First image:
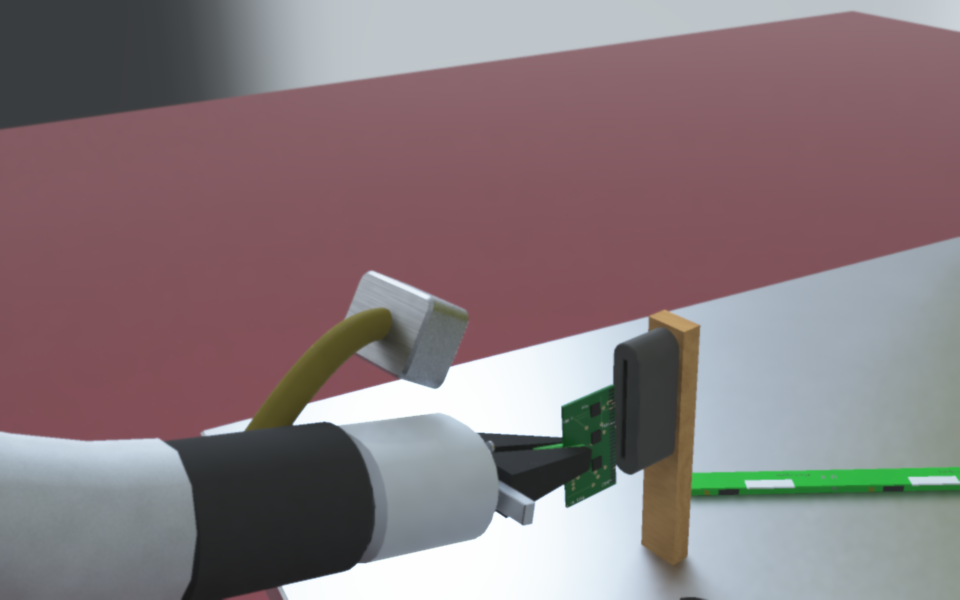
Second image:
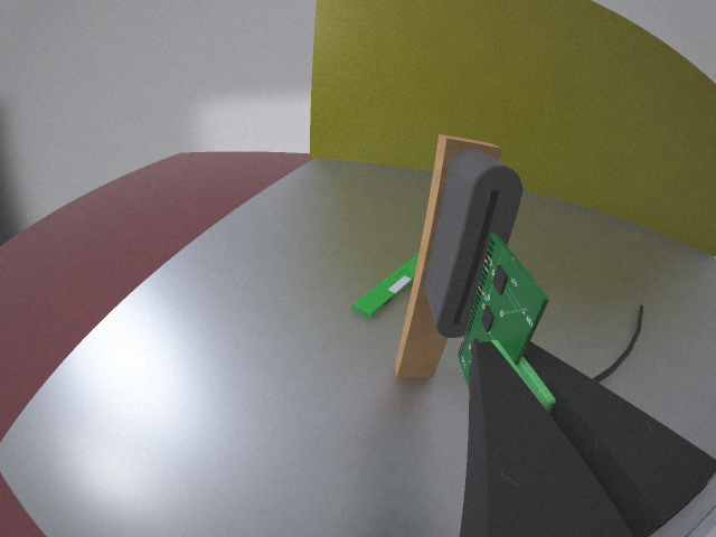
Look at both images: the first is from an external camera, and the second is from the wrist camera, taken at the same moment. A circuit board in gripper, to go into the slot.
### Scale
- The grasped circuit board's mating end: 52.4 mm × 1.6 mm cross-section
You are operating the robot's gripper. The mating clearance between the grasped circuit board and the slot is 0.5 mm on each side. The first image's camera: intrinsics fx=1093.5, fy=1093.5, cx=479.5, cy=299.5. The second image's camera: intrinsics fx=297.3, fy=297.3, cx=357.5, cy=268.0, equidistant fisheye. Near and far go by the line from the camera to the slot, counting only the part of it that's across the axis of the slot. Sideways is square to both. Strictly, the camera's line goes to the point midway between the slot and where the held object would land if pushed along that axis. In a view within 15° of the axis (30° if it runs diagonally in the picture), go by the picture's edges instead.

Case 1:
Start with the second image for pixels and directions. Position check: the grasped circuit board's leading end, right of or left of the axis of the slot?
left
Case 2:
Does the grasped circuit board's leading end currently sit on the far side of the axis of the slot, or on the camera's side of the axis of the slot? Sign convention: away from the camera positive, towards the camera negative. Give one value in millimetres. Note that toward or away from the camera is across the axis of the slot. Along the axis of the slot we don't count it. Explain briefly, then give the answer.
The second image: leading end at [475, 302], slot at [475, 267]
The first image: leading end at [614, 434], slot at [623, 410]
Let g be the gap along the axis, d the offset away from the second image's camera, and s the offset to the right in the second image
s ≈ -5.7 mm
In the second image it looks 10.4 mm out along the axis: 0.63 g + 0.77 d + 0.03 s = 10.4
In the first image it looks 8.4 mm across the axis (down is positive): 1.0 d + 0.01 s = 8.4
Solving: g = 6.4 mm, d = 8.5 mm
So: 8.5
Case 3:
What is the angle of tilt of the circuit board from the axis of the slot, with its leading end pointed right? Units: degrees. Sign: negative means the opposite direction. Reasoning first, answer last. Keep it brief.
Leading end at [475, 302]
10 mm back along its center line: [484, 322]
If it were straight, that would be at [484, 322]
The difference has a component of 0.3 px right
At about 3.13 px/mm, that's 0.3 / 3.13 = 0.1 mm
Its rear end leans asin(0.1 / 10) = 1° that way, so its leading end points left
So: -1
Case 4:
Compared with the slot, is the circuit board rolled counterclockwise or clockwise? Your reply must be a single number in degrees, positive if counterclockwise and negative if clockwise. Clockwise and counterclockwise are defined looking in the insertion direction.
4
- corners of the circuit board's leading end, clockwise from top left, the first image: [612, 385], [614, 386], [616, 482], [614, 481]
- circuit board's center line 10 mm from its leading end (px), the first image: [599, 441]
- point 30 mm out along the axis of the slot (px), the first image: [575, 432]
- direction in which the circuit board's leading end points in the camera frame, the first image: [0.79, -0.27, 0.55]
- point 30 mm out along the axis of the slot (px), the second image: [509, 329]
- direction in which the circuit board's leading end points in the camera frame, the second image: [-0.01, -0.53, 0.85]
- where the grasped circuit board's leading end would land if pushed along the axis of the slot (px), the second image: [469, 291]
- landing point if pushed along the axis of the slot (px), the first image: [624, 430]
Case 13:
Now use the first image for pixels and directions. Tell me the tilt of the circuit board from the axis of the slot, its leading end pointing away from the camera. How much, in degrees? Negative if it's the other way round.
1
